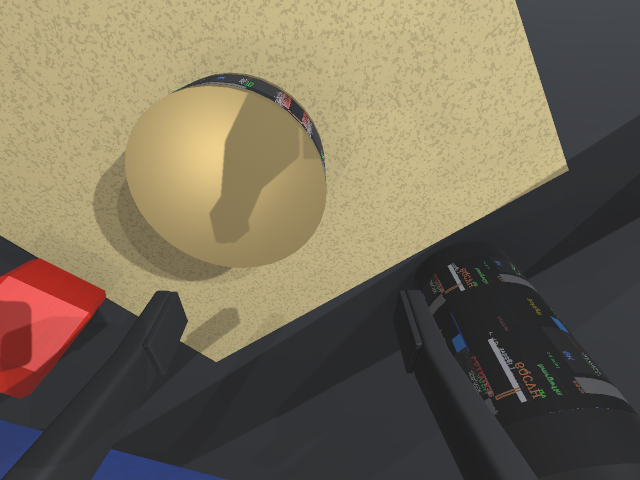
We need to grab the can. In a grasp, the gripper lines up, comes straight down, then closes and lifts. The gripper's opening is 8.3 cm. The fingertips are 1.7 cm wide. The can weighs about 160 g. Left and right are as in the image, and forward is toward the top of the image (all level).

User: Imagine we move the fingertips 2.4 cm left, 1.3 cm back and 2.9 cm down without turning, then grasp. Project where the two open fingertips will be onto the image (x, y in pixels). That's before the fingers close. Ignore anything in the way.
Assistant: (162, 280) and (331, 279)

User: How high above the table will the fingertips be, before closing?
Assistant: 4.4 cm

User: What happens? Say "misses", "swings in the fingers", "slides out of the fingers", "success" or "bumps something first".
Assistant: misses

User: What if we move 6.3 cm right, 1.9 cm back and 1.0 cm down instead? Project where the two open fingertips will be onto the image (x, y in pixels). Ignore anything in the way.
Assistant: (341, 317) and (522, 316)

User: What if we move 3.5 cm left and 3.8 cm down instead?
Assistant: (139, 248) and (309, 248)
